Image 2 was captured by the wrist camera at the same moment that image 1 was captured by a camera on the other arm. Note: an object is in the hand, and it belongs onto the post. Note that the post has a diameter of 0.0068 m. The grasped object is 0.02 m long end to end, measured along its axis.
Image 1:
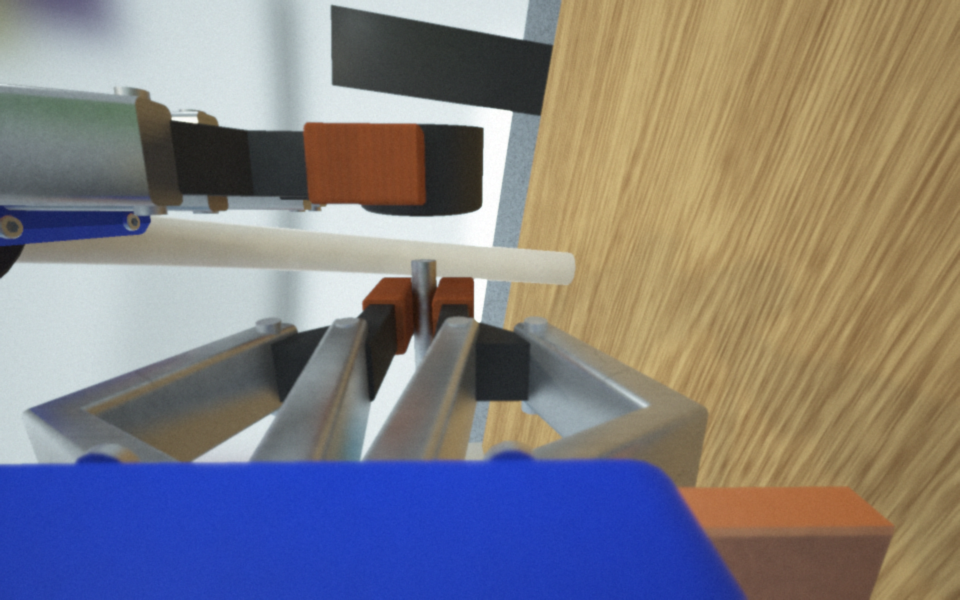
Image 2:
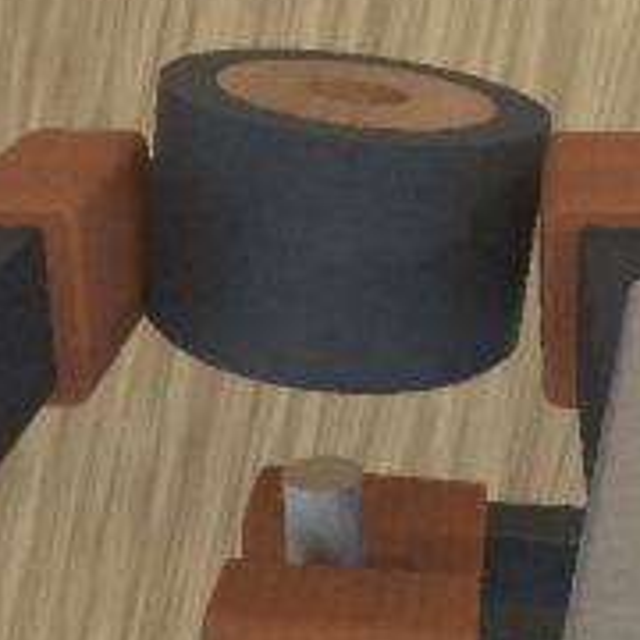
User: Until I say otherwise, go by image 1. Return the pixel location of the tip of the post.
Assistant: (423, 260)

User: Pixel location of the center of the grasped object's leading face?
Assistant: (423, 207)

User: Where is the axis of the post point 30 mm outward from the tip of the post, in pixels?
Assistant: (420, 143)

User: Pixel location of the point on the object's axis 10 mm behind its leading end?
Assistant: (422, 167)

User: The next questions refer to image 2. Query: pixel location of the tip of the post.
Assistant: (322, 472)

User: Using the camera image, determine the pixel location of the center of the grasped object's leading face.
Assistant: (333, 320)

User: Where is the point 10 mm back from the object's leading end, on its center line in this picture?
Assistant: (346, 207)

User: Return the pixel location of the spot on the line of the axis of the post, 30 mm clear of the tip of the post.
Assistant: (309, 136)

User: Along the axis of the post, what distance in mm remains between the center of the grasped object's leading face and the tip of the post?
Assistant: 14 mm

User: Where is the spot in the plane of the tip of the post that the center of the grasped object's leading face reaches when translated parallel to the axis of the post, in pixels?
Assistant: (339, 470)

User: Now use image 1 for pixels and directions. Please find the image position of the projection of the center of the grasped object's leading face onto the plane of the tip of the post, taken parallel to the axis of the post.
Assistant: (424, 261)

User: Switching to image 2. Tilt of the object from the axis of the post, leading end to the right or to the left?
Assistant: Left

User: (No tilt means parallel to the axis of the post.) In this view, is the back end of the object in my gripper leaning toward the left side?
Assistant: No

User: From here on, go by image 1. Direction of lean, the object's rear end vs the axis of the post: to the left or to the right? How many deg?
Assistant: 0°

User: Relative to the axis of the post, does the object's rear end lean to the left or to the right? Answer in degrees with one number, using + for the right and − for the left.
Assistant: 0
